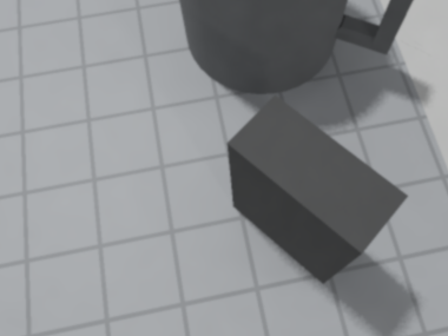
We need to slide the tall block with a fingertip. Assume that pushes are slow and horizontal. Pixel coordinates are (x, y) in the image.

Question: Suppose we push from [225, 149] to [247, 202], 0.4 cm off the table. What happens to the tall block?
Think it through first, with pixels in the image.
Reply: In the image, it goes mostly down.
The center of mass is at [302, 202]. Projected to the push's height, it's at [294, 222].
The push's line passes left of the center of mass.
Pushing down, left of the center of mass, turns it counterclockwise.
Answer: It slides, and turns counterclockwise by about 15° (seen from above).
